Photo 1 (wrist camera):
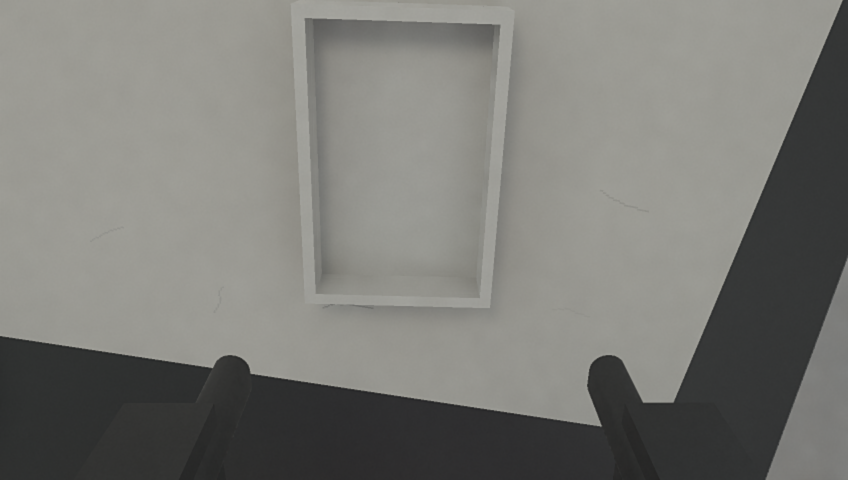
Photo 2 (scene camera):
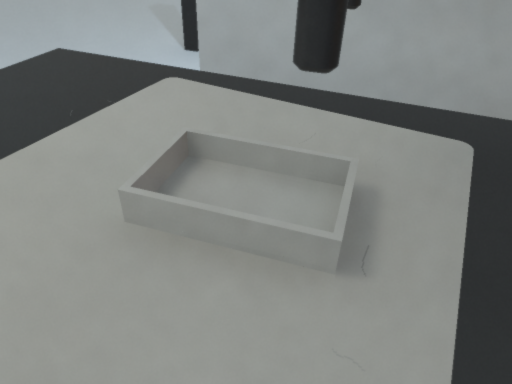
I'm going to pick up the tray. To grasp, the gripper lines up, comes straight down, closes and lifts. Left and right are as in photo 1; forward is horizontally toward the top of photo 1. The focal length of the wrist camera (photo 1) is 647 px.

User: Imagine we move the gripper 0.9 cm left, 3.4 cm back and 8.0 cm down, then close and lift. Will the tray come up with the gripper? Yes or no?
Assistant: No

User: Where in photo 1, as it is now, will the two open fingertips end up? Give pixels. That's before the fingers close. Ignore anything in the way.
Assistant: [287, 323] and [505, 323]
